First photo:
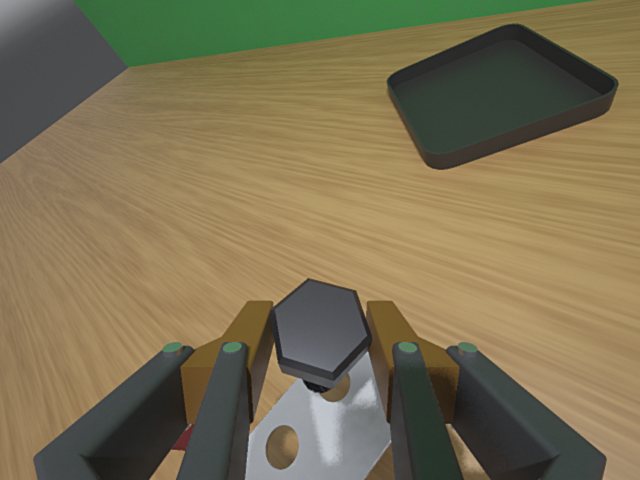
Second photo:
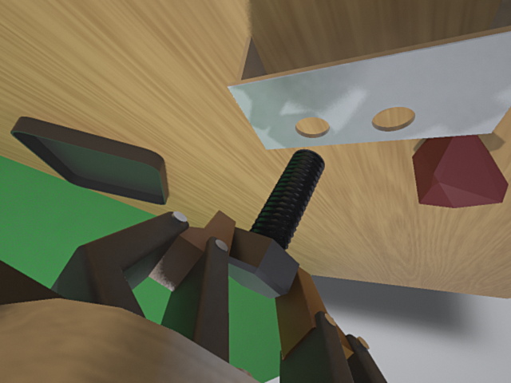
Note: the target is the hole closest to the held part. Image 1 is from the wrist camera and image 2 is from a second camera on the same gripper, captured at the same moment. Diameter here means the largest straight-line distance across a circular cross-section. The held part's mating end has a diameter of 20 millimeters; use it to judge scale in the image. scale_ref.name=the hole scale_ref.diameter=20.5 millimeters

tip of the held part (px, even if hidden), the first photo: (319, 373)
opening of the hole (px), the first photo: (333, 382)
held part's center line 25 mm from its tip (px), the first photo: (319, 360)
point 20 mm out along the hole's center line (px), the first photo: (321, 373)
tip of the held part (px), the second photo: (308, 161)
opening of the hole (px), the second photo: (312, 128)
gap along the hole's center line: 23.8 mm
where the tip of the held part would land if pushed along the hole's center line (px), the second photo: (311, 126)
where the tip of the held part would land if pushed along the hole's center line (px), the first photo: (334, 384)
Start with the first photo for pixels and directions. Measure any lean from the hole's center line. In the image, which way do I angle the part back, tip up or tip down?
Tip down
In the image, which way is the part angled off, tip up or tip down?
Tip up
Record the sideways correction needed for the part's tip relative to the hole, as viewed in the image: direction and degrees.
Right, 21°
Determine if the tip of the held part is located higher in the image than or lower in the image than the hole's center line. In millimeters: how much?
lower, 1.0 mm
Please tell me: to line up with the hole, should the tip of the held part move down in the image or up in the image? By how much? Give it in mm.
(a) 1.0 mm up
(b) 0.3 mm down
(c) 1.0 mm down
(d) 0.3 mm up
a
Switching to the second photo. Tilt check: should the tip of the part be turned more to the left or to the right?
left
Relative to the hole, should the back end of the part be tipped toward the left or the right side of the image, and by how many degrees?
Toward the right side, 16 degrees
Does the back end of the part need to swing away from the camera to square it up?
Yes
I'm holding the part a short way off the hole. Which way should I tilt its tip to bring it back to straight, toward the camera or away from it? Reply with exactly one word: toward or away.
toward
